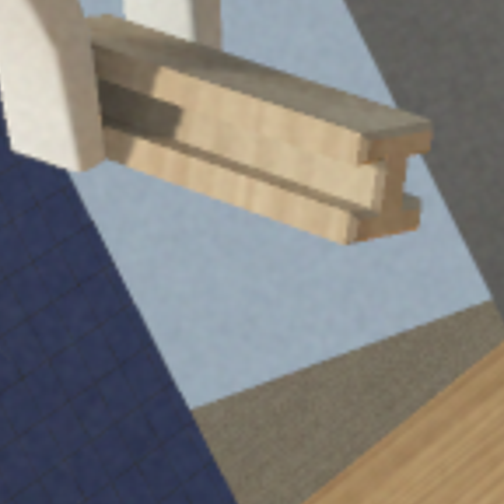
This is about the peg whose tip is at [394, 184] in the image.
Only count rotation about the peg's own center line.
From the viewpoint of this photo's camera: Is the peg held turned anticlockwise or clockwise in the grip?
Clockwise
